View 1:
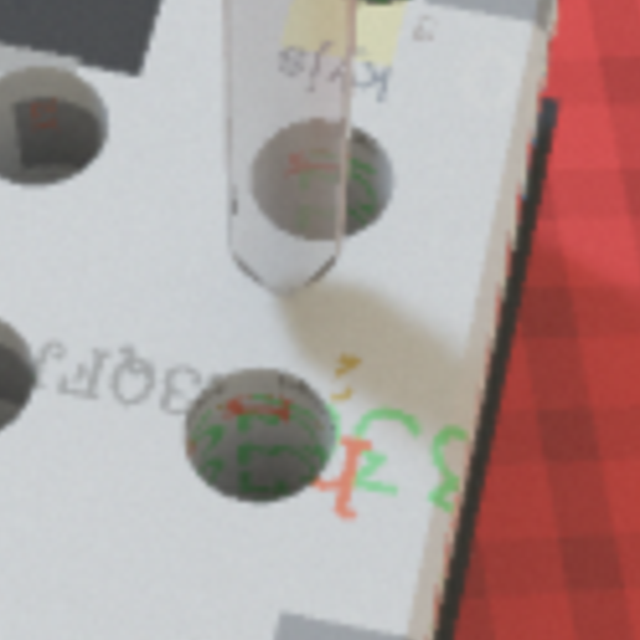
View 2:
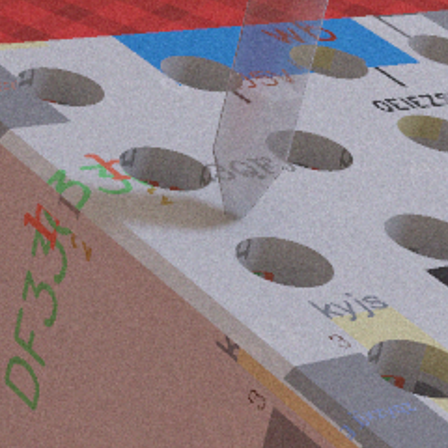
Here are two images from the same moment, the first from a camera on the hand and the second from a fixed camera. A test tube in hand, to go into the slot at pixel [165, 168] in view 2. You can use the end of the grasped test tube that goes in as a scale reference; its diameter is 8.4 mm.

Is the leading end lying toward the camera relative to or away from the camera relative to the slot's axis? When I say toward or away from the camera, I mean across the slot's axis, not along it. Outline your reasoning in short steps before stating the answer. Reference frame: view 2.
View 2: leading end at [234, 216], slot at [165, 168]
View 1: leading end at [284, 288], slot at [259, 434]
Let g be the gap along the axis, d the offset away from view 2's camera, and s the offset to the right in view 2
s ≈ 9.0 mm
In view 2 it looks -3.5 mm out along the axis: 0.91 g + 0.42 d - 0.01 s = -3.5
In view 1 it looks 1.9 mm across the axis (right is positive): -0.82 d - 0.57 s = 1.9
Solving: g = 0.2 mm, d = -8.6 mm
Answer: toward
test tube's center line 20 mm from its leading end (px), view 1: [287, 145]
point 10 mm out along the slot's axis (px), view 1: [259, 372]
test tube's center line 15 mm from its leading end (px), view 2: [264, 96]
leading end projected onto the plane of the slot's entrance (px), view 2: [233, 217]
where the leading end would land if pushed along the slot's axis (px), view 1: [284, 289]
